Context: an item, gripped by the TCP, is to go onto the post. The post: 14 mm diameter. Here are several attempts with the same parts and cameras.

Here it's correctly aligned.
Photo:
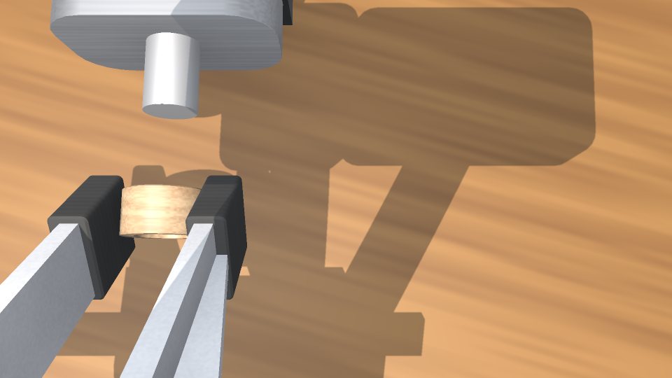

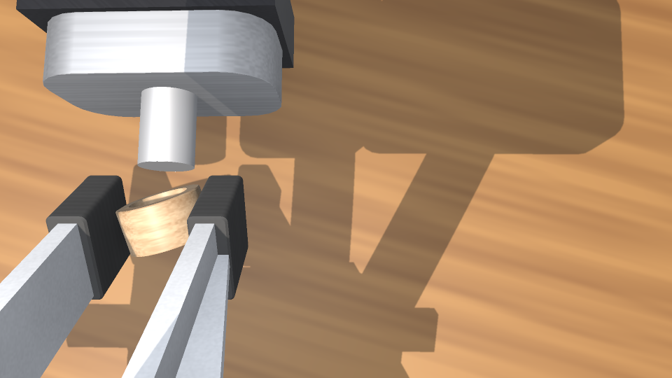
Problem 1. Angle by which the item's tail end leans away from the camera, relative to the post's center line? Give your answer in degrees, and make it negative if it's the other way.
15
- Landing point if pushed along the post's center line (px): [159, 166]
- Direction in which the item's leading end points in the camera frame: [-0.26, -0.94, -0.19]
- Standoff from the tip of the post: 8.0 mm

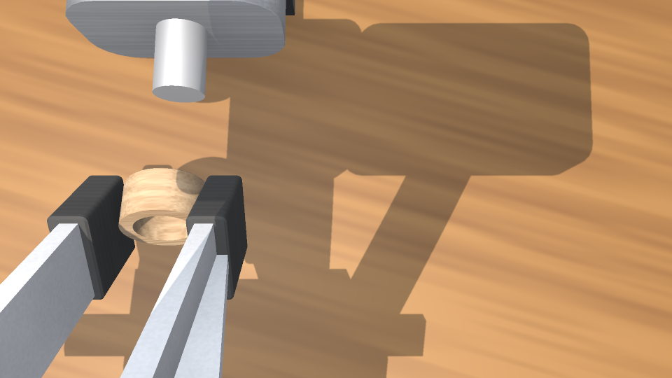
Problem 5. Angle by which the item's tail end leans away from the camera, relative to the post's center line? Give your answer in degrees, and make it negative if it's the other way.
-19
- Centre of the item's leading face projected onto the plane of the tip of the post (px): [172, 89]
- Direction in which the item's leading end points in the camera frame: [-0.07, -0.88, 0.48]
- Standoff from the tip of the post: 26.8 mm

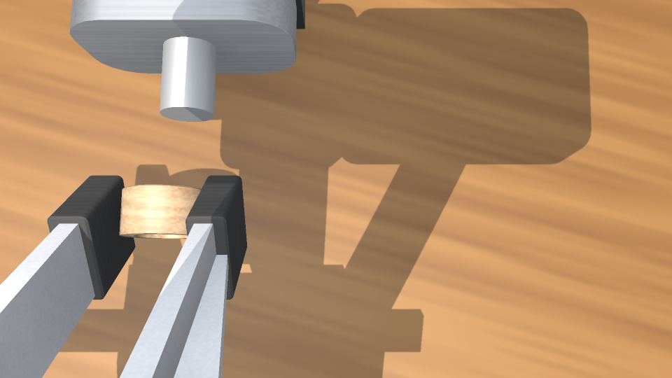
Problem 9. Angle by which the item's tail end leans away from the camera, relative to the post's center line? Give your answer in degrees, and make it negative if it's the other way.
0
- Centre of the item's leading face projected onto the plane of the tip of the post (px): [170, 112]
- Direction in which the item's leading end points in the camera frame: [0.00, -0.99, 0.15]
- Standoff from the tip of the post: 20.9 mm

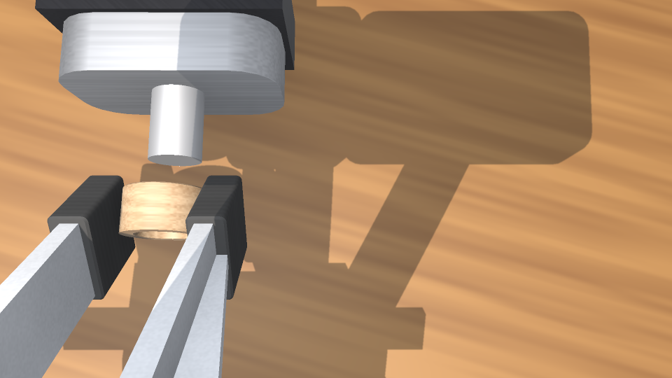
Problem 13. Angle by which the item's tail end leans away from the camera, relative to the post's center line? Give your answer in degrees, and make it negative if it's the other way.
-2
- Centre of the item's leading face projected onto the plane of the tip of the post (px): [168, 156]
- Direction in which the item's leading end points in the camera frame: [0.01, -0.98, 0.21]
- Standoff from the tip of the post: 8.9 mm

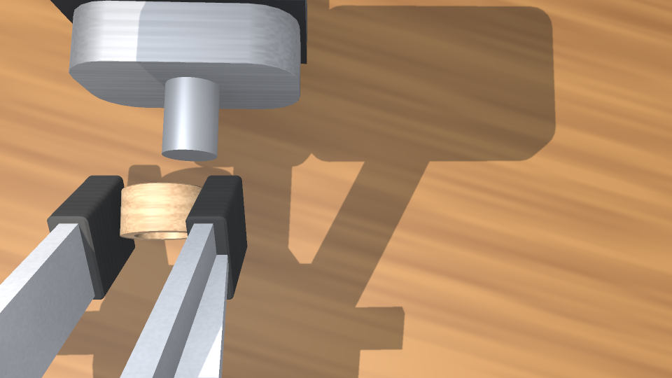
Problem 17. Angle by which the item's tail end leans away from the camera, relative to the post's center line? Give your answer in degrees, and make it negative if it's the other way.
-2
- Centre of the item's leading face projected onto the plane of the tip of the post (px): [167, 155]
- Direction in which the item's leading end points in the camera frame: [-0.04, -0.98, 0.19]
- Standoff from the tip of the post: 9.3 mm

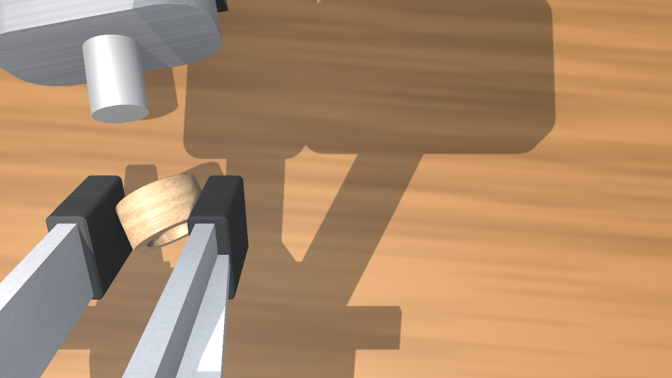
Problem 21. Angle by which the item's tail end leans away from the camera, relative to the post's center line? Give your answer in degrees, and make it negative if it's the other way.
-5
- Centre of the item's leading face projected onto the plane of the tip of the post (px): [144, 111]
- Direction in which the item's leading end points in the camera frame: [-0.45, -0.88, 0.14]
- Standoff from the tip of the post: 22.0 mm

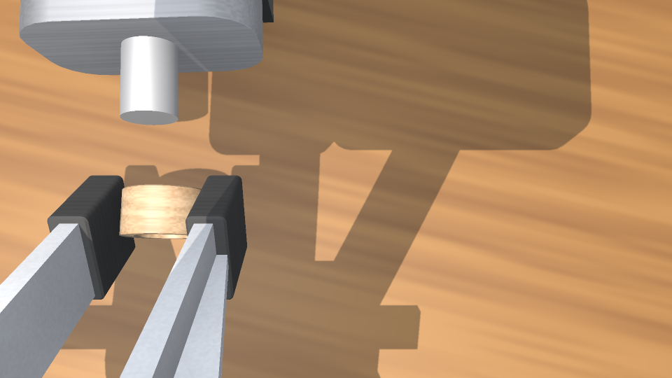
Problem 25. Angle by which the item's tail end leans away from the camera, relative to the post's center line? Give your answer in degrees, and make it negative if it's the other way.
0
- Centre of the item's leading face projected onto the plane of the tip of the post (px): [166, 121]
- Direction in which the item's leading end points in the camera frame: [0.00, -0.99, 0.15]
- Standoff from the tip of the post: 18.2 mm
